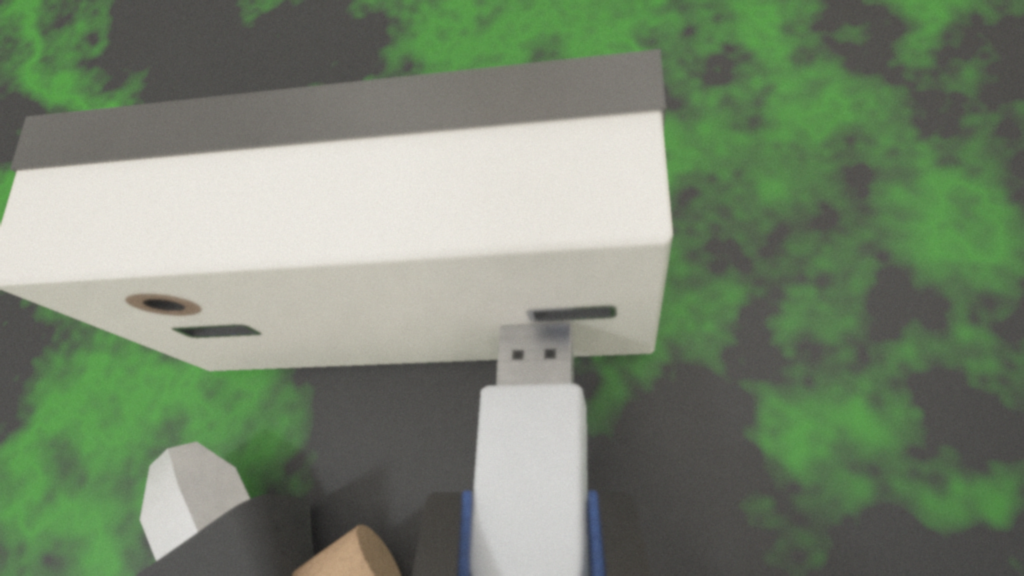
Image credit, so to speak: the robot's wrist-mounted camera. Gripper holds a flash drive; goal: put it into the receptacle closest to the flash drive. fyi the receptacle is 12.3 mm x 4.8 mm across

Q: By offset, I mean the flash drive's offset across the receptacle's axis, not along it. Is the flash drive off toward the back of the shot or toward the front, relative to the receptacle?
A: Toward the back

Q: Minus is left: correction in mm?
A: 6 mm

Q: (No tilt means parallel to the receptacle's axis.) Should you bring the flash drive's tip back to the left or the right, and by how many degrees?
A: The left, 2°

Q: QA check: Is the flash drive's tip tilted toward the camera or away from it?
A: The tip is tilted 10° away from the camera.

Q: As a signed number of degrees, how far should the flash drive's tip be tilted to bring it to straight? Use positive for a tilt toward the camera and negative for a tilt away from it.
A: +10°

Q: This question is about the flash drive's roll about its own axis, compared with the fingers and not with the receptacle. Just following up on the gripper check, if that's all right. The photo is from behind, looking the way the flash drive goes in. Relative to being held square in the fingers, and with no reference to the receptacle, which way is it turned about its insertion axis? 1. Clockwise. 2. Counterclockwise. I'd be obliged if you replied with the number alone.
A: 2
